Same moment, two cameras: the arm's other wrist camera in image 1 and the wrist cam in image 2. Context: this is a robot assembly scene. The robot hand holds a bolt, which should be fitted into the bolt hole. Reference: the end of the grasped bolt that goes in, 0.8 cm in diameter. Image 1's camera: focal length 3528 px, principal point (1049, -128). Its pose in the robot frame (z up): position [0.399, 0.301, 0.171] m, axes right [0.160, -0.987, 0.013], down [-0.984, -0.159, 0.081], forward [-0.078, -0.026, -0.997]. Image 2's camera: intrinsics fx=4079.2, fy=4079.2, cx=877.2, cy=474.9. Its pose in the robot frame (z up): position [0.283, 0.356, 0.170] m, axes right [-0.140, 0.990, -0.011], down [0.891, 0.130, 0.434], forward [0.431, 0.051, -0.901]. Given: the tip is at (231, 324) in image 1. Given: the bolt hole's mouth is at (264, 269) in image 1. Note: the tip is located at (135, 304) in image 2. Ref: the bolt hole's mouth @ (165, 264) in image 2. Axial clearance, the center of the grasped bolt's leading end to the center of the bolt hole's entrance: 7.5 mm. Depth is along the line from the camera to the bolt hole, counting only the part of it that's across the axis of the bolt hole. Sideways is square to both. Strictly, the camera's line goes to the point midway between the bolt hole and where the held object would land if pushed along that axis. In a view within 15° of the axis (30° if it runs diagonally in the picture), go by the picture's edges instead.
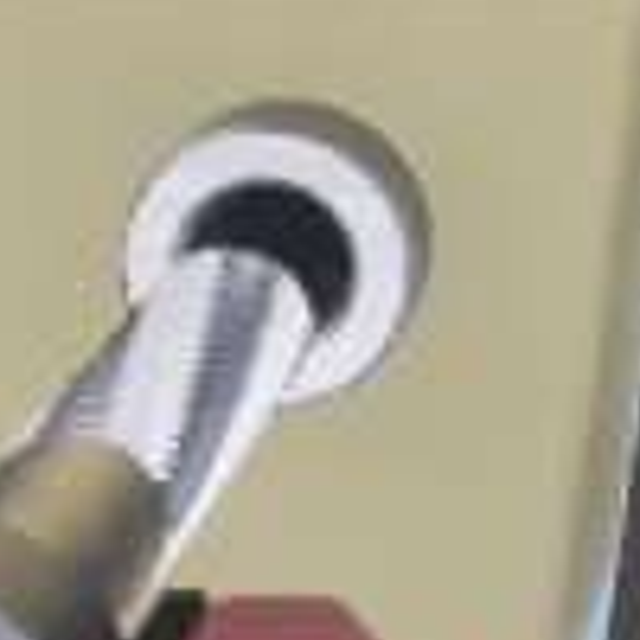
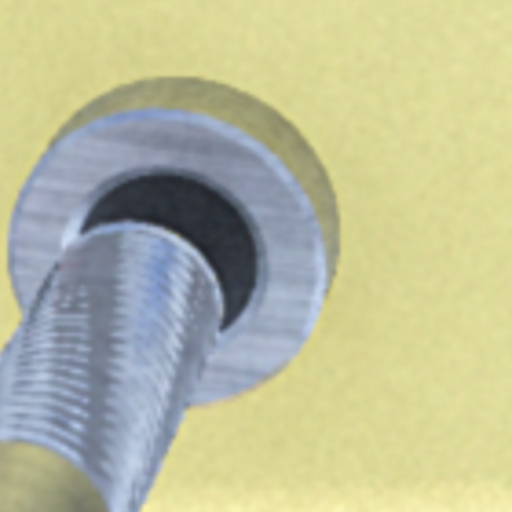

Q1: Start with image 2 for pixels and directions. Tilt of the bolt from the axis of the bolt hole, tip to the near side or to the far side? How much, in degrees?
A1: 0°
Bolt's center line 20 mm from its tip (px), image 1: (121, 463)
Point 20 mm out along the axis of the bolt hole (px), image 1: (165, 394)
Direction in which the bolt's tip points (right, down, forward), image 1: [0.00, -0.16, 0.99]
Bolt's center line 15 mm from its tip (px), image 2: (73, 422)
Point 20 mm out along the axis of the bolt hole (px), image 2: (86, 415)
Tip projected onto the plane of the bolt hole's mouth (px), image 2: (163, 252)
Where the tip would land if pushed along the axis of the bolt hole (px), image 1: (265, 281)
